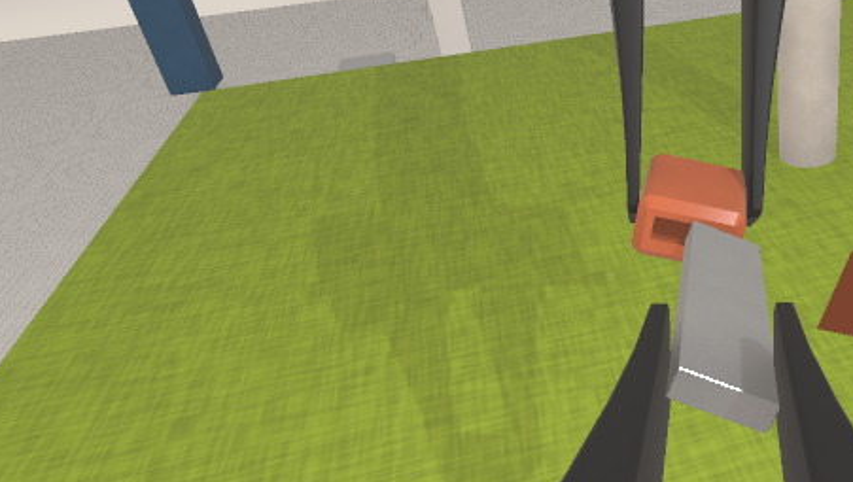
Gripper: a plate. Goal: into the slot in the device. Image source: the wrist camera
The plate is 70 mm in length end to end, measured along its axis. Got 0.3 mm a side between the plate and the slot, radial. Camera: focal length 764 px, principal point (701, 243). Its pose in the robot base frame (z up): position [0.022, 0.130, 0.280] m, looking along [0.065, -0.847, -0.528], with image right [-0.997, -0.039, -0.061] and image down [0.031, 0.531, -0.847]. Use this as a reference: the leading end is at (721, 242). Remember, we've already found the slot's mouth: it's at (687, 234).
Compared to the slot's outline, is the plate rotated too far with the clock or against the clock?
with
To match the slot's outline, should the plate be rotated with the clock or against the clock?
against
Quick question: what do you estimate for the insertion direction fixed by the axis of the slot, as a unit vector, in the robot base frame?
[0.00, -1.00, -0.08]
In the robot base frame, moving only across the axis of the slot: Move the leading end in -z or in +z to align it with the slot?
+z
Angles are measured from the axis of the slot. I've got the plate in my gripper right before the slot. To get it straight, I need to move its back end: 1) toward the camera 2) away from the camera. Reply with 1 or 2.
2
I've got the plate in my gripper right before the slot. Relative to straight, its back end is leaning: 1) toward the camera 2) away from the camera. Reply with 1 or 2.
1
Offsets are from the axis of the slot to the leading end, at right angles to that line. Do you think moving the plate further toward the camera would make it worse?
No
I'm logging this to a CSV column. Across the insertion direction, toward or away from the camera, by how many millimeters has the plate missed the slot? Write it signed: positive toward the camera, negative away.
-1
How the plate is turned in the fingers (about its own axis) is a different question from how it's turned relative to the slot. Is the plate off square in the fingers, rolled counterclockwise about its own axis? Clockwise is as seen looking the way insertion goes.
no
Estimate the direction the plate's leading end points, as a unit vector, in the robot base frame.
[0.03, -0.98, -0.22]
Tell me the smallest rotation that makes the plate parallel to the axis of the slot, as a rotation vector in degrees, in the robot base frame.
[-8, 0, -2]
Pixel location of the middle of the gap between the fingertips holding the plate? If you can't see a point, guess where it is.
(722, 346)
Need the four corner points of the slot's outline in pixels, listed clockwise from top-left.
(654, 215), (725, 230), (719, 253), (649, 238)
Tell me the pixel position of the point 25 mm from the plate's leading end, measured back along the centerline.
(722, 283)
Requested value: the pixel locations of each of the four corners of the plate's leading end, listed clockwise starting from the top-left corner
(693, 219), (758, 245), (749, 265), (685, 240)
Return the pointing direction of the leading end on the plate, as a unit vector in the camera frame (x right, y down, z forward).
[0.02, -0.33, 0.94]
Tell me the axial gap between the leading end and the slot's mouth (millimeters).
1
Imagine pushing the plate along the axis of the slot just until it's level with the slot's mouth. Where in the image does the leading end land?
(722, 241)
